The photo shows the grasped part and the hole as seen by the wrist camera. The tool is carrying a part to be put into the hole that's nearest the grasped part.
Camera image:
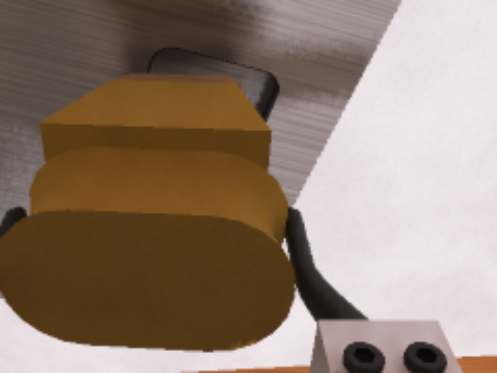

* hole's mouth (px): [207, 101]
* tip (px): [179, 114]
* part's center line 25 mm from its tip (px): [168, 164]
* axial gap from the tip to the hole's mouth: 9 mm
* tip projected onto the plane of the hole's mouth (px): [180, 96]
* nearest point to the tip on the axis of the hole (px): [207, 119]

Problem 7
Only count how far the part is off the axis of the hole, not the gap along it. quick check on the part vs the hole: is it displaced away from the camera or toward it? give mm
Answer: toward the camera, 1 mm

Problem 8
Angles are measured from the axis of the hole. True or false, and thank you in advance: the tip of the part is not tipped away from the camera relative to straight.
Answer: False

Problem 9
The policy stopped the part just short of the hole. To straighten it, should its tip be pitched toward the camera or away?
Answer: Its tip should be pitched toward the camera.

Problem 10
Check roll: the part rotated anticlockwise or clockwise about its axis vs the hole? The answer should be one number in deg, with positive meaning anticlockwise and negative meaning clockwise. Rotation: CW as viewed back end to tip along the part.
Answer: 16

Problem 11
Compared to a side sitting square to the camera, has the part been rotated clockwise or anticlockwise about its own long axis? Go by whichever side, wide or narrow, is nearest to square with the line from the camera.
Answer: anticlockwise
